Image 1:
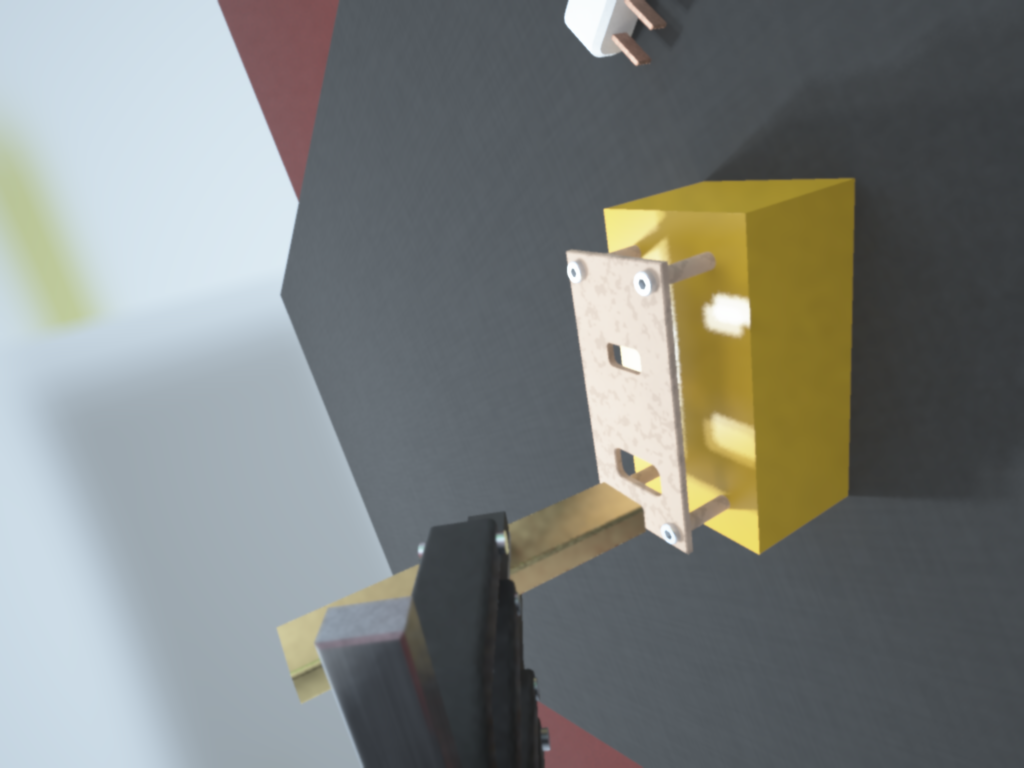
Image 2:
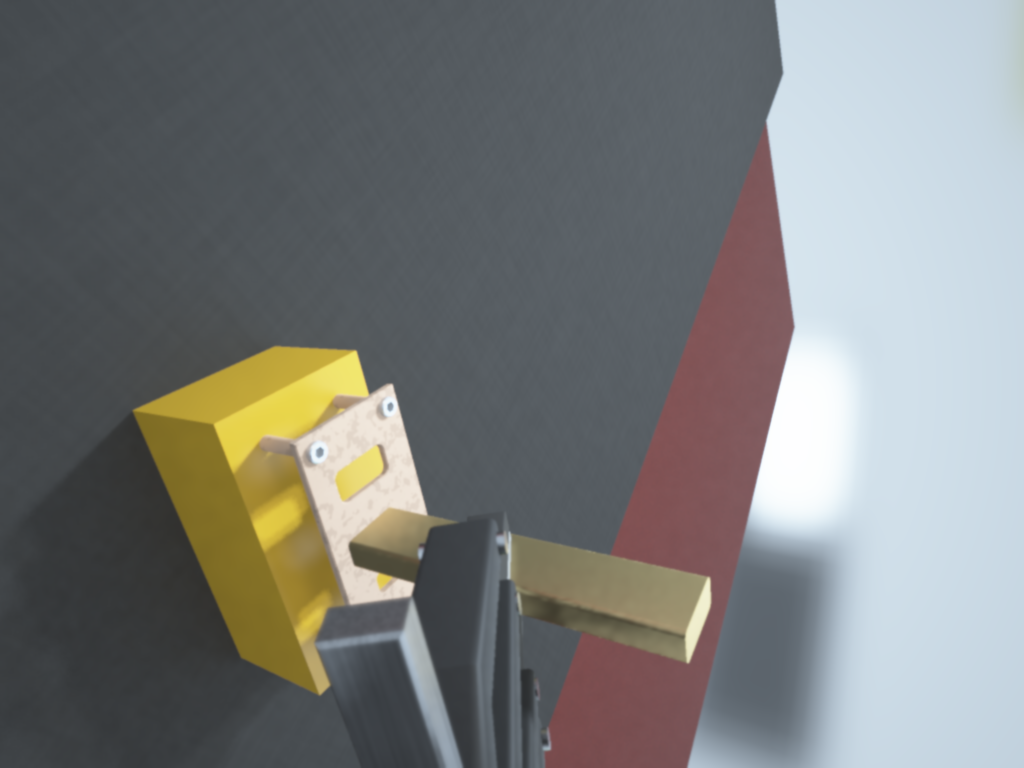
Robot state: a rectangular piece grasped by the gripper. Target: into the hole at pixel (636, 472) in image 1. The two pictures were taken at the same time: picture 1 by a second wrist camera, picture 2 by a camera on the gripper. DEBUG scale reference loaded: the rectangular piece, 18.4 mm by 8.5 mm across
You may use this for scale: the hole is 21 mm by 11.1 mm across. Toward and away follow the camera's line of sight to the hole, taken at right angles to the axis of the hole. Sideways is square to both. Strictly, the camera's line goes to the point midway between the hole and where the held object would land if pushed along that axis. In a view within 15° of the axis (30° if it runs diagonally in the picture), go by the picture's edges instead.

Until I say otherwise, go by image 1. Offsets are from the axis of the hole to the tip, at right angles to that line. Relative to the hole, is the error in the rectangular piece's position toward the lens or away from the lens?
Toward the lens

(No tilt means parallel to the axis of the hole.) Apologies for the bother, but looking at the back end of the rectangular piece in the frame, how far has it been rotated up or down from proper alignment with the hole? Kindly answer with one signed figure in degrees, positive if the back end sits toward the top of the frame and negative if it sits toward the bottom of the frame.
+3°

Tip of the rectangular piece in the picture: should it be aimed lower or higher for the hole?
higher

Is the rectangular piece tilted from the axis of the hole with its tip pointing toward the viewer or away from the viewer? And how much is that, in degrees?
1° toward
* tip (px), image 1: (623, 506)
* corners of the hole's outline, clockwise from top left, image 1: (613, 446), (658, 468), (661, 499), (617, 475)
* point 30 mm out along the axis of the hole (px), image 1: (559, 512)
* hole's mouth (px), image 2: (363, 473)
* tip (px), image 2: (373, 536)
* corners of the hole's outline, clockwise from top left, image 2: (333, 475), (381, 442), (390, 471), (343, 506)
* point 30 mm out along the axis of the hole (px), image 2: (436, 487)
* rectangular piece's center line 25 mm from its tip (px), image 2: (445, 554)
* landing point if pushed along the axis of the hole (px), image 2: (324, 522)
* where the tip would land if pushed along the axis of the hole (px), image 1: (677, 476)

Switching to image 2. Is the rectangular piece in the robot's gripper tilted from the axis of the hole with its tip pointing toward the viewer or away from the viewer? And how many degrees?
3° toward

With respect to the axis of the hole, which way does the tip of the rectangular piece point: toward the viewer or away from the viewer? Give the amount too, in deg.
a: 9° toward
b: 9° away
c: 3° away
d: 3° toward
d
